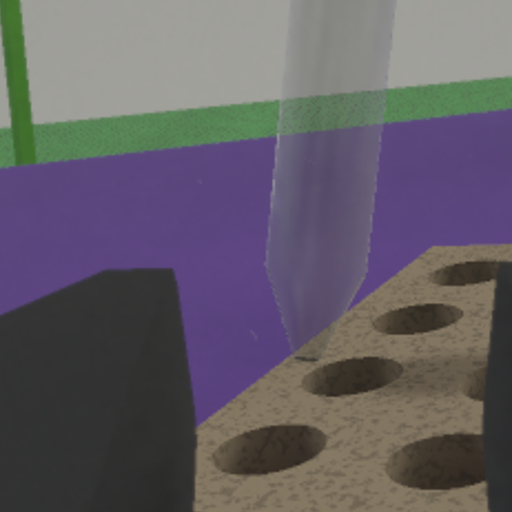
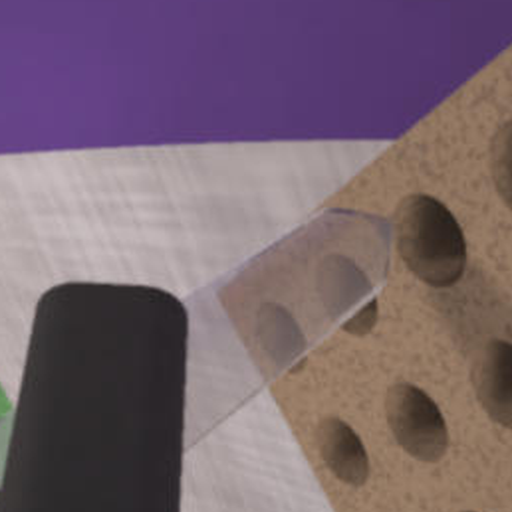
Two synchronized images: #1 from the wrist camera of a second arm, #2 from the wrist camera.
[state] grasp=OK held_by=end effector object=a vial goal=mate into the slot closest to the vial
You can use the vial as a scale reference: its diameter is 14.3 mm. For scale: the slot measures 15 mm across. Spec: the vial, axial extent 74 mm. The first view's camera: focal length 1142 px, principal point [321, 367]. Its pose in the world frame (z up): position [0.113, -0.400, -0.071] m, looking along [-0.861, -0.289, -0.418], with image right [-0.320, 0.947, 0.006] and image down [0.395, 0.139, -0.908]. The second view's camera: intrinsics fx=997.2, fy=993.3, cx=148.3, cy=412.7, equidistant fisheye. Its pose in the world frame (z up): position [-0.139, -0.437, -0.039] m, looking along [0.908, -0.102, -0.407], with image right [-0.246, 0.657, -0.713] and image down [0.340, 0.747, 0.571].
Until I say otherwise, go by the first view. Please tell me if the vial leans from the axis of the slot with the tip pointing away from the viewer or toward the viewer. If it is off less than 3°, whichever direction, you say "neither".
Toward
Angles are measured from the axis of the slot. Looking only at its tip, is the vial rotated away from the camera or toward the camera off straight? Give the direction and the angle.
Toward the camera, 10°
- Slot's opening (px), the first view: [351, 376]
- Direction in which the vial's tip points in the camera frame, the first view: [-0.10, 0.98, 0.17]
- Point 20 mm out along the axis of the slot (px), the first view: [330, 242]
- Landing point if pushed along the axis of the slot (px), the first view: [310, 383]
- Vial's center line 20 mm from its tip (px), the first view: [320, 219]
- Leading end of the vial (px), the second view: [383, 226]
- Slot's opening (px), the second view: [428, 240]
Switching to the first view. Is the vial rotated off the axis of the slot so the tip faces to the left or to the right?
Left
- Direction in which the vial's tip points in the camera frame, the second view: [0.61, -0.46, 0.64]
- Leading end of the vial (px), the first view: [306, 359]
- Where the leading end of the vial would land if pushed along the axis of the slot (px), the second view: [399, 218]
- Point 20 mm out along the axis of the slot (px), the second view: [331, 287]
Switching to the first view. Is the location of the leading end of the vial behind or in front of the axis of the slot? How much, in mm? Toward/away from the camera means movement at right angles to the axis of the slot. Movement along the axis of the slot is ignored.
0 mm
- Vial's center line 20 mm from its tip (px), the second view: [317, 274]
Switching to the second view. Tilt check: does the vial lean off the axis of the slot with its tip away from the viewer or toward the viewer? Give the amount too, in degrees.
17° away
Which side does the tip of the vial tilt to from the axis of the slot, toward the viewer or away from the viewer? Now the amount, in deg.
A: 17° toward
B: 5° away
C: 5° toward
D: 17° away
D
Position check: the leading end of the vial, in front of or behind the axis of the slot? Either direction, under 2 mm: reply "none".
Behind
